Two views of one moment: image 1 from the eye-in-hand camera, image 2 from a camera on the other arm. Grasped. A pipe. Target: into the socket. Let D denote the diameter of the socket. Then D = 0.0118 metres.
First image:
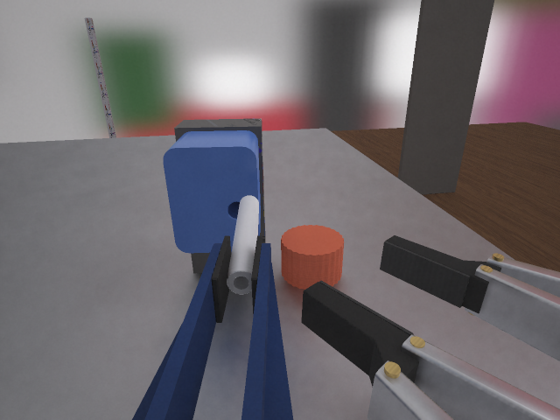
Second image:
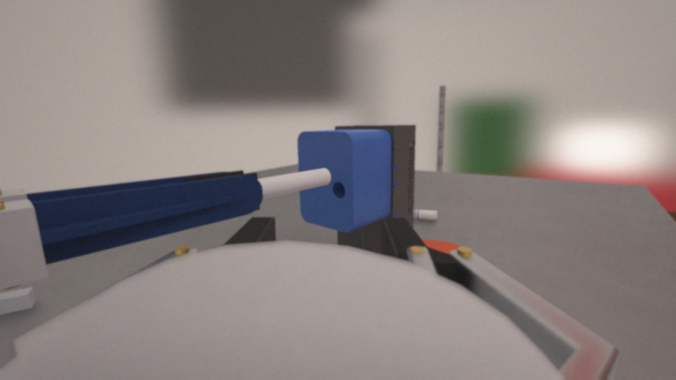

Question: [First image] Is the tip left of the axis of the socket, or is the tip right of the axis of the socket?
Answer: right

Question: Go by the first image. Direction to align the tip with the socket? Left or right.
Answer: left

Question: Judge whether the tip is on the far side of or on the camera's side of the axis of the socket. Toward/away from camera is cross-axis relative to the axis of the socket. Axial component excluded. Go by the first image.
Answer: camera's side

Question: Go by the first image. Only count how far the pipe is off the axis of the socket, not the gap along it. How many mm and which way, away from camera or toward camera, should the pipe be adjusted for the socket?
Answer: 15.6 mm away from the camera.
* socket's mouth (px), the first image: (236, 210)
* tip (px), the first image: (249, 204)
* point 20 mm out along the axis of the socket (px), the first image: (234, 224)
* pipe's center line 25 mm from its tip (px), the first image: (247, 224)
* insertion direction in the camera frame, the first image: [-0.04, -0.41, 0.91]
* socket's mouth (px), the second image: (338, 190)
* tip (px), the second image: (324, 176)
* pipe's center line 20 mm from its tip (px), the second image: (301, 181)
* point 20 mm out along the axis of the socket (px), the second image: (318, 195)
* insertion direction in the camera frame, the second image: [0.67, -0.16, 0.72]
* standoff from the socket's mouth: 23.0 mm
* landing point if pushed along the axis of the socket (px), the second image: (348, 172)
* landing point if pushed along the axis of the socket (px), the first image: (250, 189)

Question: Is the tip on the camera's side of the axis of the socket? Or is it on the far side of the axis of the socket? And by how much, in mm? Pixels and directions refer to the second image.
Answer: 12.9 mm to the camera's side

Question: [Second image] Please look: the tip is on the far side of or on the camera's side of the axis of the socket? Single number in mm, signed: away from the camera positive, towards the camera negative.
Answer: -12.9
